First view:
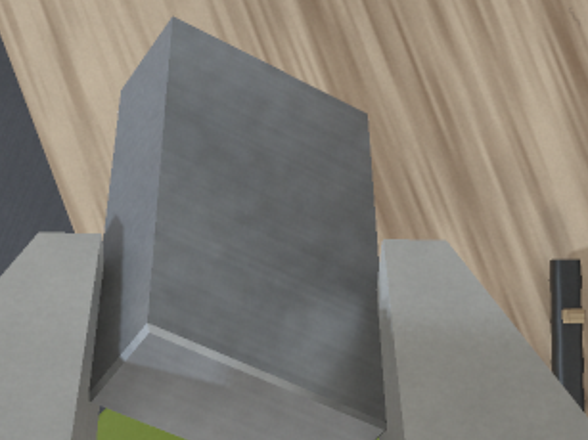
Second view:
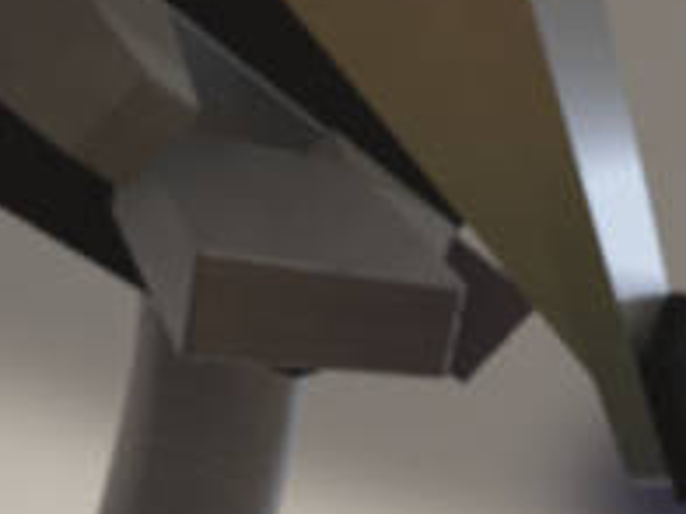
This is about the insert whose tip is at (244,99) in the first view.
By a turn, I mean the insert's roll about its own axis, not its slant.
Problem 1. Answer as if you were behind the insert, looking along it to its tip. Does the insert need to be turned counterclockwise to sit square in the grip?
yes
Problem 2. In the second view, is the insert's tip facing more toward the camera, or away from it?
toward
